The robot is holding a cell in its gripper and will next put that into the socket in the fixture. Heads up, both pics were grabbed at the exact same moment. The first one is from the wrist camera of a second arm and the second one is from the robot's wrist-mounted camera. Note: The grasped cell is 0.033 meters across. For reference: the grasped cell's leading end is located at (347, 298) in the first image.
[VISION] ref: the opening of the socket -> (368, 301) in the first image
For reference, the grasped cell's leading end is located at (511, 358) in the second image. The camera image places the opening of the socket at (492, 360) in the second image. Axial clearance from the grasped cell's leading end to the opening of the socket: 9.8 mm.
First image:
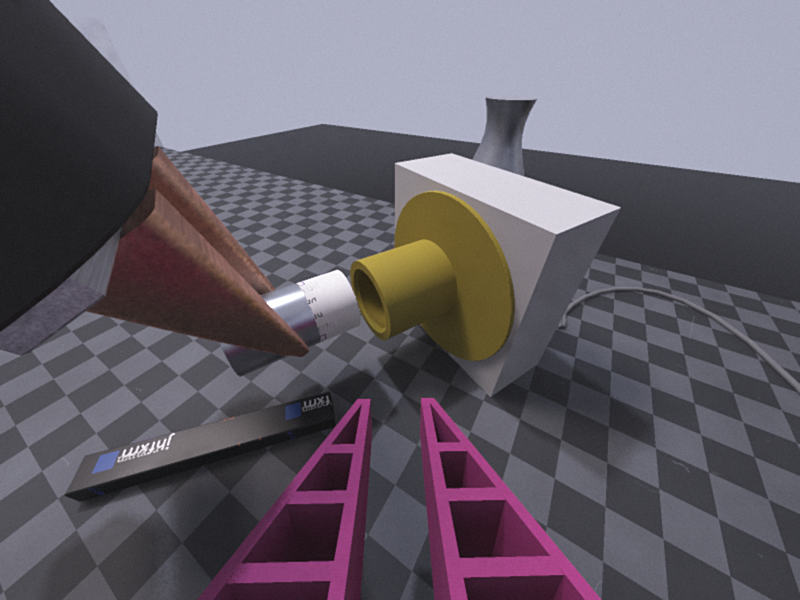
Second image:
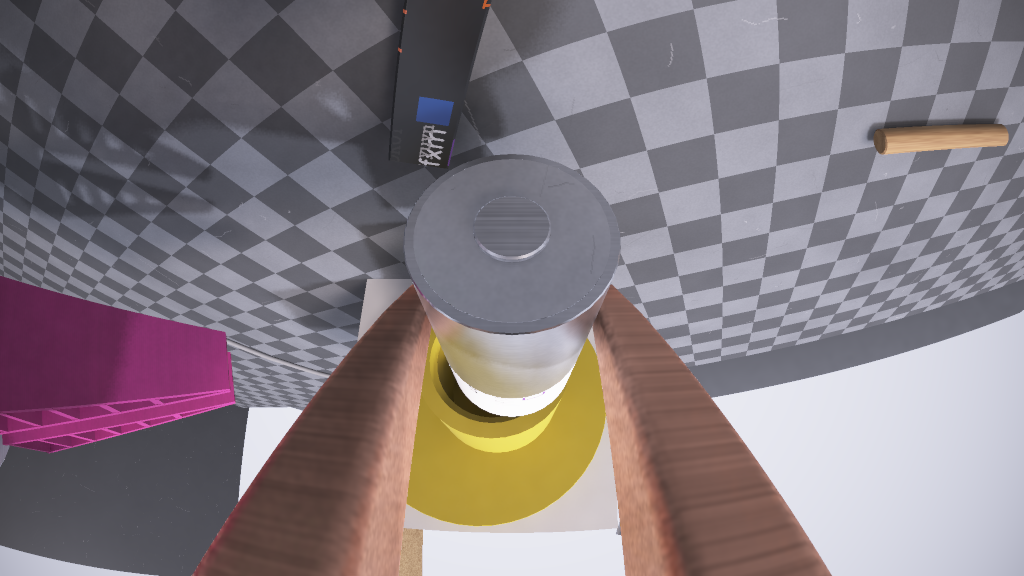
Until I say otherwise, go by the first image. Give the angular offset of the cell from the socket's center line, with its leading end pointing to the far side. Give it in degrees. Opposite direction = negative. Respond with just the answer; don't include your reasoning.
0
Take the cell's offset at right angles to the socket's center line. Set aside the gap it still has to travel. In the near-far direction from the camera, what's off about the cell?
It's too far from the camera.
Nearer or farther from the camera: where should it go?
nearer
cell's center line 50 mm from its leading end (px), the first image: (251, 334)
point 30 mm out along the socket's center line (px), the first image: (317, 321)
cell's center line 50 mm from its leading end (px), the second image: (511, 267)
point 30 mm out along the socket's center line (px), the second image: (486, 321)
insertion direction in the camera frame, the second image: [0.00, 0.46, 0.89]
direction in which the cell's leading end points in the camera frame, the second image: [0.00, 0.46, 0.89]
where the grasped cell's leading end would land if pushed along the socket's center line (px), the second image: (511, 368)
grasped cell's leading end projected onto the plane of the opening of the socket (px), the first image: (363, 292)
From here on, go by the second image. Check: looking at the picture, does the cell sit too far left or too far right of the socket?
Too far right
